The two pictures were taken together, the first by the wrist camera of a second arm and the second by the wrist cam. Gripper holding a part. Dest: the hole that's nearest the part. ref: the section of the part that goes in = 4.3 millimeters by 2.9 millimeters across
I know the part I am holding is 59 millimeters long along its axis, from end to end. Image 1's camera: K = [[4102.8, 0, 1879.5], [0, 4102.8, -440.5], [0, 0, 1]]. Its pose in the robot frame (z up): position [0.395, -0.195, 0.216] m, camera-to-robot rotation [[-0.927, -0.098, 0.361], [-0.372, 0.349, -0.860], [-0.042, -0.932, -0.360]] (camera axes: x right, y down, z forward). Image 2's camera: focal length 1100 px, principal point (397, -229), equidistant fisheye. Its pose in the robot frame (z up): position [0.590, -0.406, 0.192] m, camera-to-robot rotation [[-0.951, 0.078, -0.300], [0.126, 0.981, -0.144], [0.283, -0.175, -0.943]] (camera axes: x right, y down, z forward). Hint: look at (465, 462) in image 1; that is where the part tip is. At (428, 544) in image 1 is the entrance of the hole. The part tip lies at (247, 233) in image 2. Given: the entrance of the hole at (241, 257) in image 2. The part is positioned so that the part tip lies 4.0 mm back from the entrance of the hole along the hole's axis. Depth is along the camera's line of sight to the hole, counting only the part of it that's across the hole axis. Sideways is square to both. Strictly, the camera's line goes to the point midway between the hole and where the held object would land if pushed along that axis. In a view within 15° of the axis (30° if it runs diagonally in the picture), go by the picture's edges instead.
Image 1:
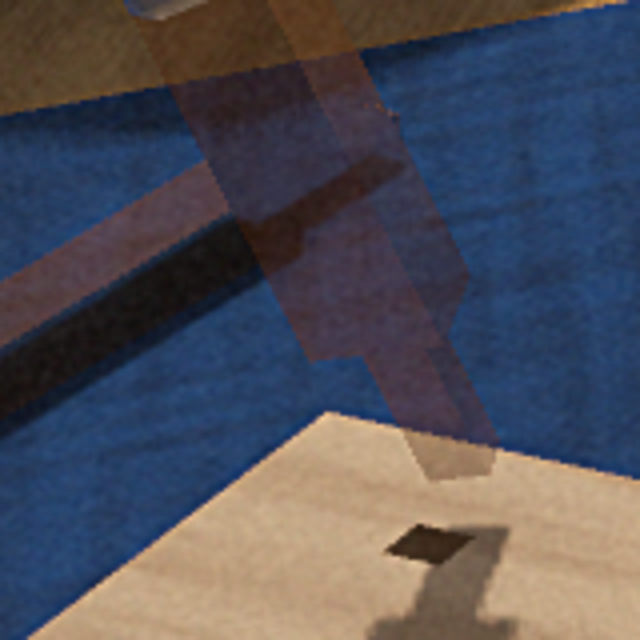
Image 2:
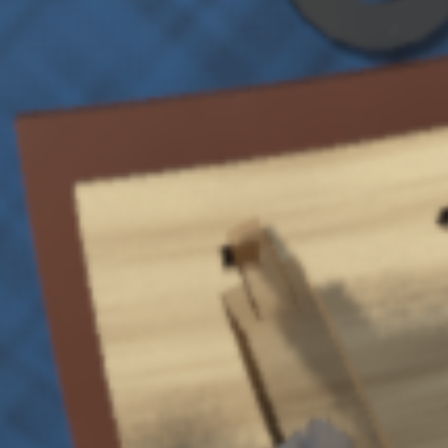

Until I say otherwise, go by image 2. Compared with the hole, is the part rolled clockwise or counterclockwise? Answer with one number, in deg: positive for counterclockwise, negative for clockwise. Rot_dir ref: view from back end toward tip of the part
21
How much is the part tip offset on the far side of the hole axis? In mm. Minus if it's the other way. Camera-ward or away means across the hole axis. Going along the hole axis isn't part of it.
-3.3
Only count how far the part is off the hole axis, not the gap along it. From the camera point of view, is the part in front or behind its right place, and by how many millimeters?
In front, 3.3 mm
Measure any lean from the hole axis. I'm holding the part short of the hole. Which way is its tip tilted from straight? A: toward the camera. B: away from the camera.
A
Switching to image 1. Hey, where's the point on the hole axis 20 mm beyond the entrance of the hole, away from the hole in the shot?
(376, 282)
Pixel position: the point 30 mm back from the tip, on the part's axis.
(299, 138)
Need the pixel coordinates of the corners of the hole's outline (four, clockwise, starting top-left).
(381, 552), (417, 523), (475, 536), (440, 566)
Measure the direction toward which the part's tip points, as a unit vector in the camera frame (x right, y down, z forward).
[0.15, 0.80, 0.58]
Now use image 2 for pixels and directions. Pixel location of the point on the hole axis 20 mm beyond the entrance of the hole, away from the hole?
(270, 304)
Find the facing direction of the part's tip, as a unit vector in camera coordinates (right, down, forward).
[-0.30, -0.10, 0.95]
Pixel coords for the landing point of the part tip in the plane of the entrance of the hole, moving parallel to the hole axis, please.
(241, 225)
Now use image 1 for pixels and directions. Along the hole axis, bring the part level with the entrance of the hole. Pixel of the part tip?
(475, 514)
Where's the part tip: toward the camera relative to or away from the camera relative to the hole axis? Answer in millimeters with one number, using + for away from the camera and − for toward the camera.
2.3
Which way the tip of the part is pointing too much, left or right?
It points too much to the right.
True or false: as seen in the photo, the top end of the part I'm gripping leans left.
True
